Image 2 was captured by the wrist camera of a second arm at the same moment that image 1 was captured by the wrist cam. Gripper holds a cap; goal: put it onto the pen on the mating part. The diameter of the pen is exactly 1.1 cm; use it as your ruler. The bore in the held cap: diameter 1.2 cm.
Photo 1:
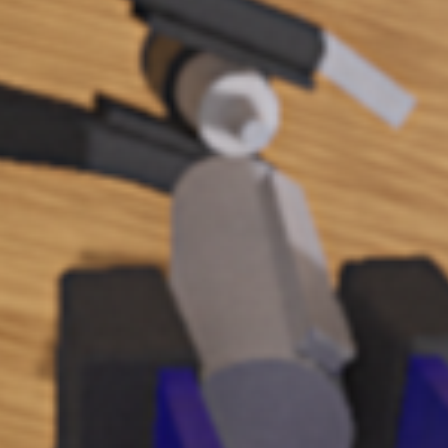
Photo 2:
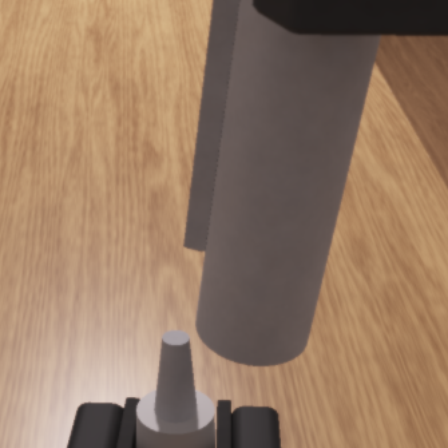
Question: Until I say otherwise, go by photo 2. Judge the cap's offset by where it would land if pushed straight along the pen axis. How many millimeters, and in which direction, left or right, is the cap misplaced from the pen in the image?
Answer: 9.1 mm, right
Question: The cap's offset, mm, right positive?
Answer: 9.1 mm
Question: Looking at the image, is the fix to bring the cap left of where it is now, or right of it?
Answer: The fix is to bring it left.
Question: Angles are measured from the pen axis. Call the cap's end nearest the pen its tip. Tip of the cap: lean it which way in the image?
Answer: Right
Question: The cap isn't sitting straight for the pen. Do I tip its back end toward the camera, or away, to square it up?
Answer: Away
